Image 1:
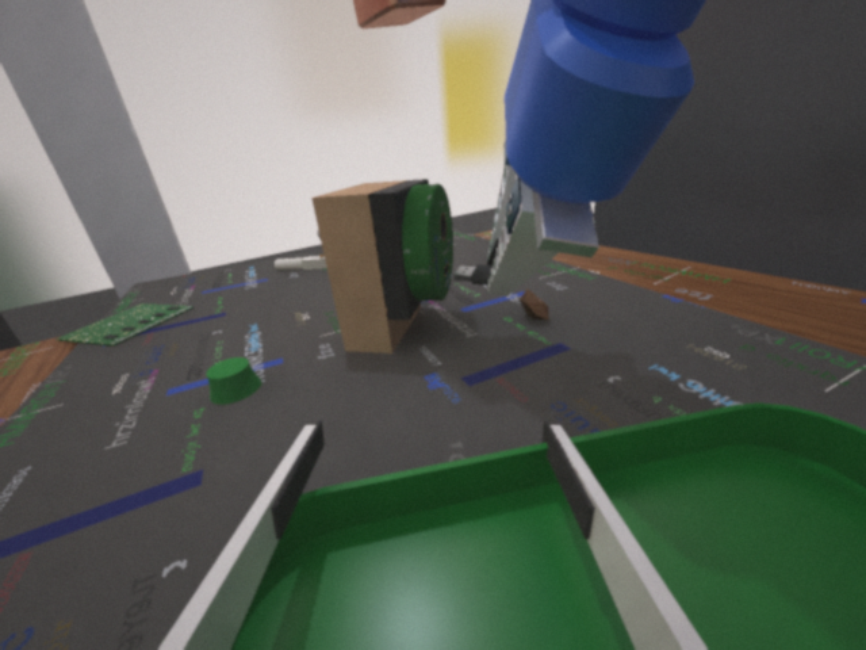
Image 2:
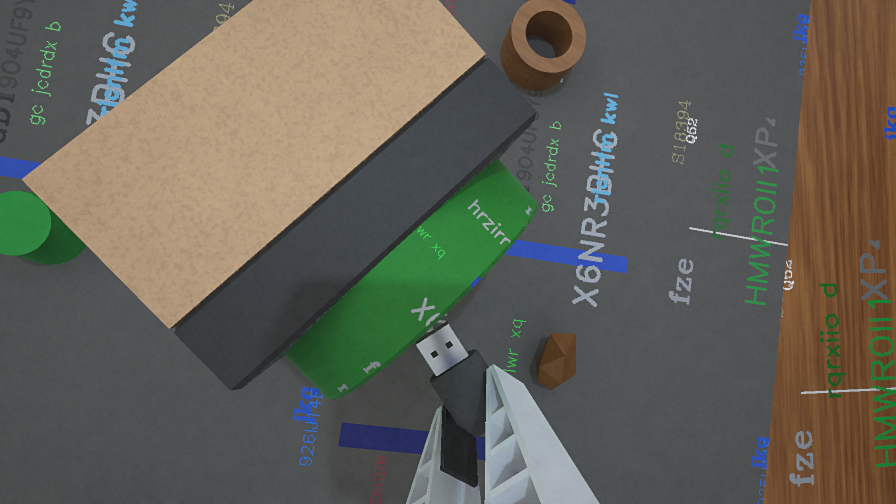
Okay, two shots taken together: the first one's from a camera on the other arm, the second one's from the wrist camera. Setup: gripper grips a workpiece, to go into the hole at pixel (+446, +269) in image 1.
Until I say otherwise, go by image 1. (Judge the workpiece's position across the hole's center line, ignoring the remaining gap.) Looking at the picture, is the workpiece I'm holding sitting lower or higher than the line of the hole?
lower

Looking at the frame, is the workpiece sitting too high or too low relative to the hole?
Too low

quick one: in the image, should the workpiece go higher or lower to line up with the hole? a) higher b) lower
a

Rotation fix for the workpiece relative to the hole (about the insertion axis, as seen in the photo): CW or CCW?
CW

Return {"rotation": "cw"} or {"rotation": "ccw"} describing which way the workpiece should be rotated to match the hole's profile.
{"rotation": "cw"}

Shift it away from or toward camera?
Away

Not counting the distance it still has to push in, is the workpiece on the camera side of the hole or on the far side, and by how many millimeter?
On the camera side, 12.3 mm.

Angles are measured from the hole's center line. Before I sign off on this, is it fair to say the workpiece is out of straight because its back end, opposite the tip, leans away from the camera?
No

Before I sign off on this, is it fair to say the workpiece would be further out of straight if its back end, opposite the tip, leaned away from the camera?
No

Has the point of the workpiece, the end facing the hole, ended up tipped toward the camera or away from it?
Away from it

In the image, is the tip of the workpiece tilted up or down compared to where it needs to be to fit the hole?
up

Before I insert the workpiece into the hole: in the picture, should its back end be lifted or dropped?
Lifted

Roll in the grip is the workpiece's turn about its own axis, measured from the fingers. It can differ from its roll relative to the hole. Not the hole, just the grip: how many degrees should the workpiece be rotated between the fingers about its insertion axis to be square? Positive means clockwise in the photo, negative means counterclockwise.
-23.4°

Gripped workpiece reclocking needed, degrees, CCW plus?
+23.4°
